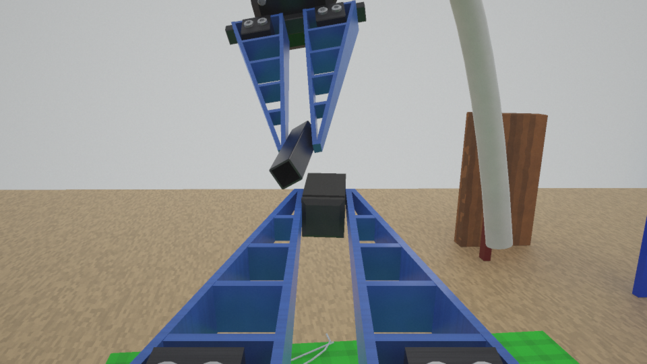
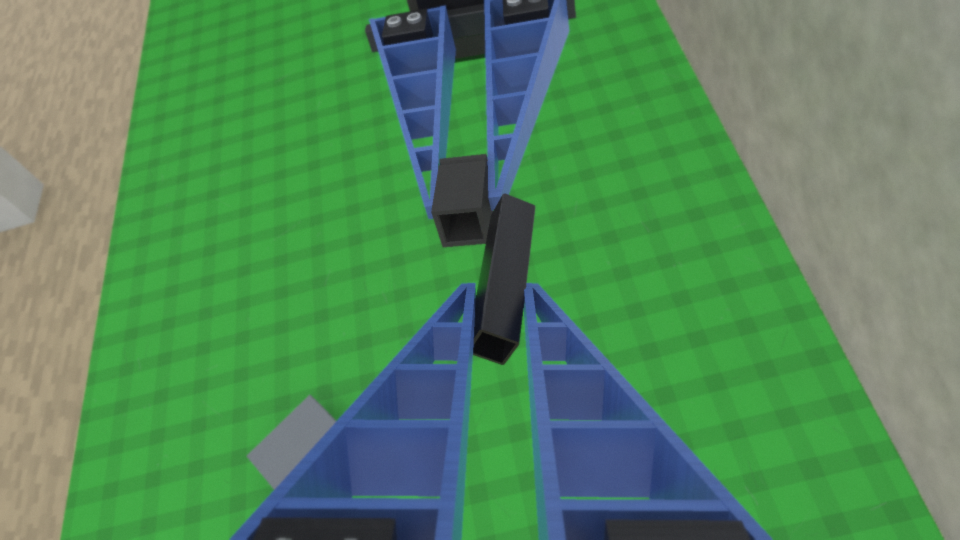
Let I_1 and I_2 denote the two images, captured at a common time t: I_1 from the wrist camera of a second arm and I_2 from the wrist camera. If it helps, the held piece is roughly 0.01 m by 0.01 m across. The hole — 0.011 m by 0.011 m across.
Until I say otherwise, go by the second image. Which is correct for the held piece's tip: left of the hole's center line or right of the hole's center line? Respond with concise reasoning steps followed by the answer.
Tip at (512, 211), hole at (461, 228)
Gap along the axis ≈ 1.4 mm
Pushed straight in, it lands at (513, 208)
Its miss has a component of 49.9 px right
Scale that way ≈ 3.48 px/mm
Offset = 49.9 / 3.48 = 14.3 mm
Answer: right
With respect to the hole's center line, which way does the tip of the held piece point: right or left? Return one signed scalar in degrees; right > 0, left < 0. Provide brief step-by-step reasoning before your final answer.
Tip at (512, 211)
30 mm back along its center line: (501, 289)
If it were straight, that would be at (509, 292)
The difference has a component of 8.1 px left
At about 3.97 px/mm, that's 8.1 / 3.97 = 2.0 mm
Its back end leans asin(2.0 / 30) = 4° that way, so its tip points right
Answer: 4
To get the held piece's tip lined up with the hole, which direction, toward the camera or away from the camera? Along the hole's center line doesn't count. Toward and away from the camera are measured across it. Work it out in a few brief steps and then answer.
The second image: tip at (512, 211), hole at (461, 228)
The first image: tip at (285, 174), hole at (326, 190)
Let g be the gap along the axis, d the offset away from the second image's camera, and s the offset to the right in the second image
s ≈ 14.3 mm
In the second image it looks -6.4 mm out along the axis: 0.7 g + 0.71 d - 0.04 s = -6.4
In the first image it looks 4.0 mm out along the axis: 0.4 g - 0.86 d - 0.33 s = 4.0
Solving: g = 1.3 mm, d = -9.5 mm
Answer: away
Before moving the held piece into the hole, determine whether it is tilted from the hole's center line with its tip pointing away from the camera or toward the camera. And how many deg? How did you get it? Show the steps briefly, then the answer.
If it were straight, the held piece would be seen about 43° from end-on
It's seen about 41° from end-on
Its back end leans 43 - 41 = 2° toward the camera, so its tip points away from the camera
Answer: away, 2°
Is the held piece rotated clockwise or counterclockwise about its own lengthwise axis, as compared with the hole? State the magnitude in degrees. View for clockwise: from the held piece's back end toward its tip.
clockwise, 32°
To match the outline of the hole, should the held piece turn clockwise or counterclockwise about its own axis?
counterclockwise
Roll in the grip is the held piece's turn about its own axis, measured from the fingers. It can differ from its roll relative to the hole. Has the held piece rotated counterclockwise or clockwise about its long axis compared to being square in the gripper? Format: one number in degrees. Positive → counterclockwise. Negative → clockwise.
-23
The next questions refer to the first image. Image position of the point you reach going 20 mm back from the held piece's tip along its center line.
(294, 155)
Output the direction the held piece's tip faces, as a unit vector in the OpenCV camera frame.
[-0.12, 0.42, -0.90]
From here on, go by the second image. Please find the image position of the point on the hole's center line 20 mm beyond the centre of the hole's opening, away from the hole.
(455, 279)
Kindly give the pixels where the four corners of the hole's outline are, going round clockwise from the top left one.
(438, 216), (476, 212), (483, 239), (447, 242)
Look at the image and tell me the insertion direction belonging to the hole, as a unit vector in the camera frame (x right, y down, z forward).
[0.06, -0.74, 0.67]
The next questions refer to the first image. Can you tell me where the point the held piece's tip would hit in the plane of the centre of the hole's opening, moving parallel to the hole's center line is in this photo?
(285, 175)
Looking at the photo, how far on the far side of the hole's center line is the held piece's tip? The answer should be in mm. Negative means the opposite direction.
-1.9
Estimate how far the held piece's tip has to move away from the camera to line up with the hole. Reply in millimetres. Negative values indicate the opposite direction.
1.9
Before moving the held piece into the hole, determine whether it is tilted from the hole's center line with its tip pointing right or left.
left
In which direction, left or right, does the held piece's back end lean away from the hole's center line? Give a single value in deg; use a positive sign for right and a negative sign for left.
3
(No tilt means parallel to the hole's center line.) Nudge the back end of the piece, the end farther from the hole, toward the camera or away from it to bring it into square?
Away from it
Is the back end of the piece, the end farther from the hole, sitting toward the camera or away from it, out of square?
Toward the camera
